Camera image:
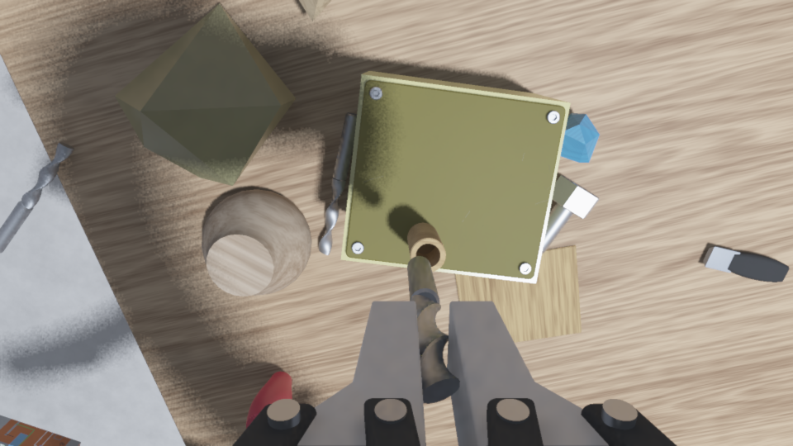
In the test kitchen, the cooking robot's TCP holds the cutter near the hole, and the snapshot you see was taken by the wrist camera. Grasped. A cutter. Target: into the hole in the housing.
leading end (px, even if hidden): (418, 266)
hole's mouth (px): (428, 255)
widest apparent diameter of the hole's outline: 25 px
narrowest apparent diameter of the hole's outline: 24 px
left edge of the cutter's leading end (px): (409, 266)
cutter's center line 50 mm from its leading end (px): (427, 318)
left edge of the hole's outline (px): (415, 255)
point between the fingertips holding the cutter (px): (431, 338)
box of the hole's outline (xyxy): [415, 243, 440, 267]
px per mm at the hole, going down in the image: 2.4
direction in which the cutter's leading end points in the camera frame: [0.00, -0.18, 0.98]
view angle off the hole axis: 15°
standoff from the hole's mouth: 25.3 mm
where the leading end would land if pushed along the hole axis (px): (415, 249)
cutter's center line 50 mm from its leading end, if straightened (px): (430, 322)

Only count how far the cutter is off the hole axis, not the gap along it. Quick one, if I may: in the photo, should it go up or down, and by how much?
Down, 2.6 mm

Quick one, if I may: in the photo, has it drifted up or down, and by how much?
Up, 2.6 mm

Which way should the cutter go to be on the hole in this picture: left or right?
right

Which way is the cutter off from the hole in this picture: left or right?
left

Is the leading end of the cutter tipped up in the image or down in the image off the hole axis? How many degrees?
down, 1°

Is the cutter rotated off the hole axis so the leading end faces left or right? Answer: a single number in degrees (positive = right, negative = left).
1

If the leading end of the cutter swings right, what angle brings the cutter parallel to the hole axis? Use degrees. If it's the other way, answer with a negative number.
-1
